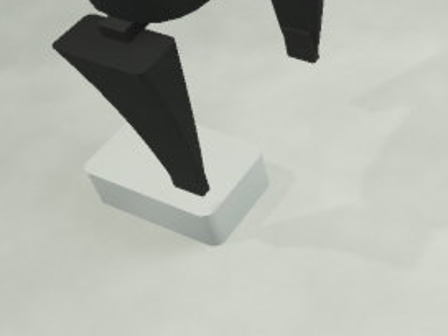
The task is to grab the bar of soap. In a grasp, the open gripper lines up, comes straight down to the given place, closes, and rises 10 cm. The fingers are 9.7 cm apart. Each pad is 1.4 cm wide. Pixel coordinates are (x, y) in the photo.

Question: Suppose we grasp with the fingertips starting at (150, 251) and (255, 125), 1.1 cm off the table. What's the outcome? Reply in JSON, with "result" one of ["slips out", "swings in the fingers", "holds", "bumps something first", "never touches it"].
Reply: {"result": "holds"}
